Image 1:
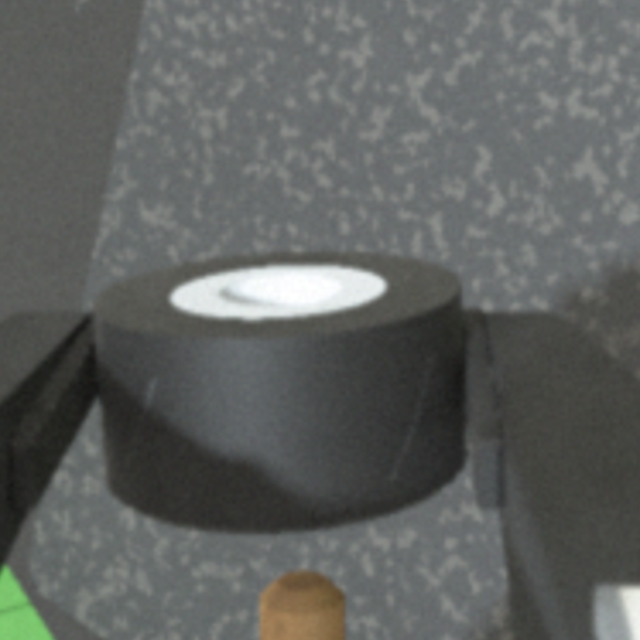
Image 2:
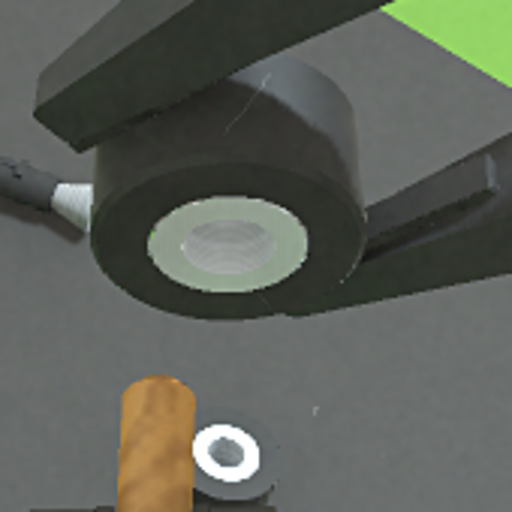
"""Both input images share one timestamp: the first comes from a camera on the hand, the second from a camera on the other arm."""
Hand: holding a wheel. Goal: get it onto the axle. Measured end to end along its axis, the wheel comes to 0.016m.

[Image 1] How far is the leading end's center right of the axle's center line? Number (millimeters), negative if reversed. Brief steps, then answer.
Leading end at (288, 469), axle at (302, 580)
Gap along the axis ≈ 14.2 mm
Pushed straight on, it lands at (289, 626)
Its miss has a component of 13.2 px left
Scale that way ≈ 11.18 px/mm
Offset = 13.2 / 11.18 = 1.2 mm
Final answer: -1.2
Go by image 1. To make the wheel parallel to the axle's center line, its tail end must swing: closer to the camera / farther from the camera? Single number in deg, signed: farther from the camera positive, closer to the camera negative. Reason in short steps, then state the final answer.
Leading end at (288, 469)
10 mm back along its center line: (282, 356)
If it were straight, that would be at (287, 356)
The difference has a component of 0.2 px closer to the camera
At about 3.13 px/mm, that's 0.2 / 3.13 = 0.1 mm
Its tail end leans asin(0.1 / 10) = 1° that way, so its leading end points farther from the camera
Final answer: 1
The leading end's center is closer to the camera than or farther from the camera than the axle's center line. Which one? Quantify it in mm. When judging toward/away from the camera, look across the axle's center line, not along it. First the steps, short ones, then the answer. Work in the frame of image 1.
Image 1: leading end at (288, 469), axle at (302, 580)
Image 2: leading end at (229, 247), axle at (159, 386)
Let g be the gap along the axis, d the offset away from image 1's camera, and s the offset to the right in image 1
s ≈ -1.2 mm
In image 1 it looks 9.3 mm out along the axis: 0.92 g + 0.39 d = 9.3
In image 2 it looks 7.2 mm across the axis (right is positive): -0.79 d + 0.61 s = 7.2
Solving: g = 14.4 mm, d = -10.0 mm
Final answer: 10.0 mm closer
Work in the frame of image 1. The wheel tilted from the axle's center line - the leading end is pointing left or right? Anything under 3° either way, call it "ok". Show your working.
Leading end at (288, 469)
10 mm back along its center line: (282, 356)
If it were straight, that would be at (287, 356)
The difference has a component of 5.1 px left
At about 11.81 px/mm, that's 5.1 / 11.81 = 0.4 mm
Its tail end leans asin(0.4 / 10) = 2° that way, so its leading end points right
Final answer: ok
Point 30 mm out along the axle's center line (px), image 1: (300, 264)
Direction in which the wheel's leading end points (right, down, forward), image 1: [0.04, 0.99, 0.13]
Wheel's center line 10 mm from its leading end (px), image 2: (227, 178)
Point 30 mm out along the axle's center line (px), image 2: (166, 180)
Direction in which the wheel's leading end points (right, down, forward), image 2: [0.04, 0.83, -0.55]
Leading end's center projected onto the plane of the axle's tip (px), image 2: (228, 352)
